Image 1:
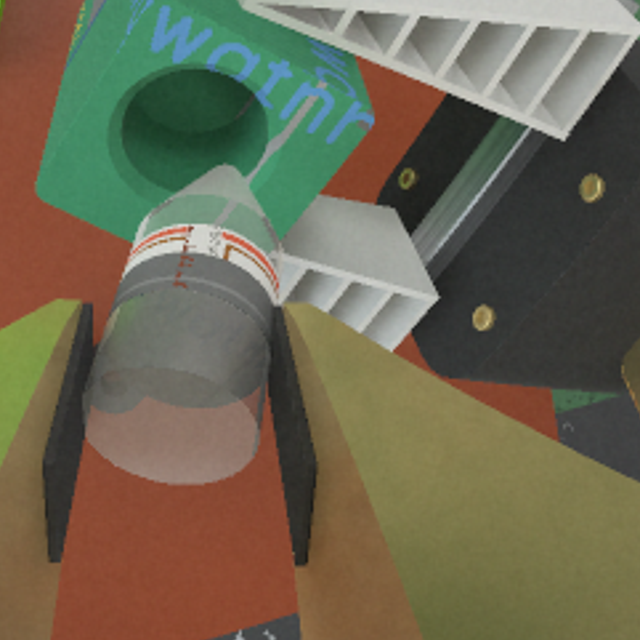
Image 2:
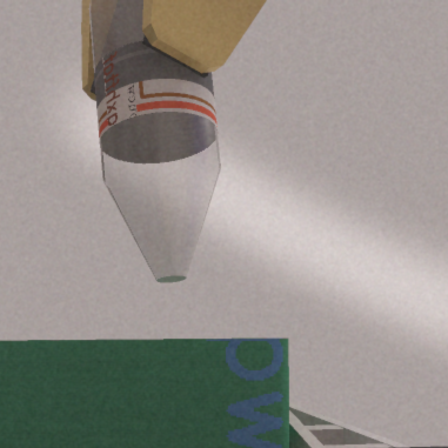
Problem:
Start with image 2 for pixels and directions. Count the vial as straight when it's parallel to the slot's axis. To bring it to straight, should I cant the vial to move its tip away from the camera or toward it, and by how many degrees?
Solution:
Tip away from the camera, 8°

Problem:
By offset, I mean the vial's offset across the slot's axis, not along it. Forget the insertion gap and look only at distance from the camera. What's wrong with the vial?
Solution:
Too close to the camera.

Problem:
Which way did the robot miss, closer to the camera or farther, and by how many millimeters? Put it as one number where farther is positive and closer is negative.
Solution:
-3.8 mm

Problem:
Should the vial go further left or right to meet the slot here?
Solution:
left

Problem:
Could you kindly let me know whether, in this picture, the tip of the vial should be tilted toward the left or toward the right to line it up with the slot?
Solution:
The tip should be tilted toward the left.

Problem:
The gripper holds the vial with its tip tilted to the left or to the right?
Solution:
The tip is tilted to the right.

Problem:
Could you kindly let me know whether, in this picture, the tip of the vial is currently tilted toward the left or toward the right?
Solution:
The tip is tilted toward the right.
